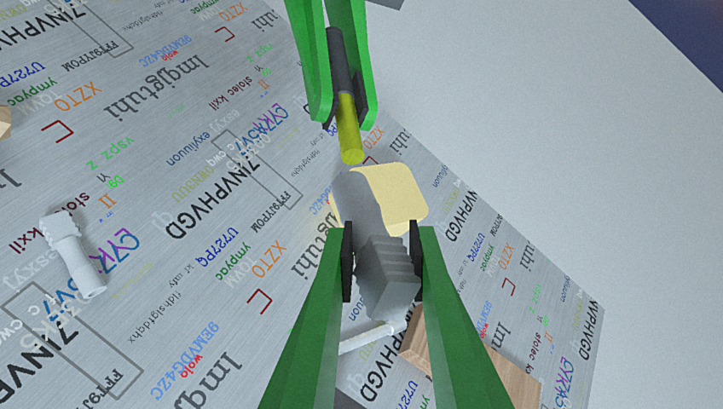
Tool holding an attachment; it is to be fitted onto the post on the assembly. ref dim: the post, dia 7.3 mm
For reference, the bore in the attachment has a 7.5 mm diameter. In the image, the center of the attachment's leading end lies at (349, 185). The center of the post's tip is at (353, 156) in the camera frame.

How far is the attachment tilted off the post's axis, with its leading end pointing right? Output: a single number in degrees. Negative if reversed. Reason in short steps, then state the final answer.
Leading end at (349, 185)
30 mm back along its center line: (376, 254)
If it were straight, that would be at (363, 272)
The difference has a component of 15.9 px right
At about 3.86 px/mm, that's 15.9 / 3.86 = 4.1 mm
Its rear end leans asin(4.1 / 30) = 8° that way, so its leading end points left
Answer: -8
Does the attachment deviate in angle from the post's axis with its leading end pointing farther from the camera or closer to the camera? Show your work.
If it were straight, the attachment would be seen about 51° from end-on
It's seen about 39° from end-on
Its rear end leans 51 - 39 = 12° closer to the camera, so its leading end points farther from the camera
Answer: Farther
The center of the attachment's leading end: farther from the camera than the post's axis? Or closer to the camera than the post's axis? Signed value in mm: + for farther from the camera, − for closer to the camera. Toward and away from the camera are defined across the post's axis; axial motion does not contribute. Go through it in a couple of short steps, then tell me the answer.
Leading end at (349, 185), post at (353, 156)
Gap along the axis ≈ 10.2 mm
Pushed straight on, it lands at (345, 160)
Its miss has a component of 2.7 px farther from the camera
Scale that way ≈ 2.17 px/mm
Offset = 2.7 / 2.17 = 1.2 mm
Answer: 1.2
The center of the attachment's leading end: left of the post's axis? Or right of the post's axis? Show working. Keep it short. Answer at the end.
Leading end at (349, 185), post at (353, 156)
Gap along the axis ≈ 10.2 mm
Pushed straight on, it lands at (345, 160)
Its miss has a component of 8.5 px left
Scale that way ≈ 3.22 px/mm
Offset = 8.5 / 3.22 = 2.6 mm
Answer: Left
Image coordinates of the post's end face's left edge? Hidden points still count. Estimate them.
(341, 158)
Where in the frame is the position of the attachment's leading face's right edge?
(367, 181)
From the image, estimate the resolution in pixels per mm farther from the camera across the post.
2.2
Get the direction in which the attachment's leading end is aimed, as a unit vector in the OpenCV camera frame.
[-0.25, -0.61, 0.75]
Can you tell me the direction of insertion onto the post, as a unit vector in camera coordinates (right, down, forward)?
[-0.14, -0.79, 0.60]
